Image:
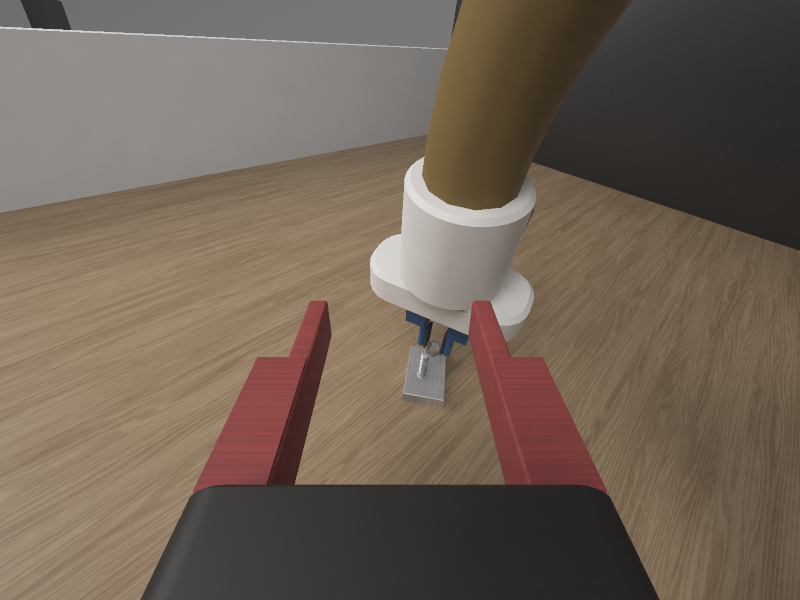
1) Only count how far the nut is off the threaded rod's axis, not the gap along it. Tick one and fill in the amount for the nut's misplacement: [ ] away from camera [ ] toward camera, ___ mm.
Toward camera, 2 mm
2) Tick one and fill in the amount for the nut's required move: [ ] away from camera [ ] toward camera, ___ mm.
Away from camera, 2 mm
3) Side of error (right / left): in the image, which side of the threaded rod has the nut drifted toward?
Right
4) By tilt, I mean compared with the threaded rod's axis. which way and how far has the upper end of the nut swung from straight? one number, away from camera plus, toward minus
-13°
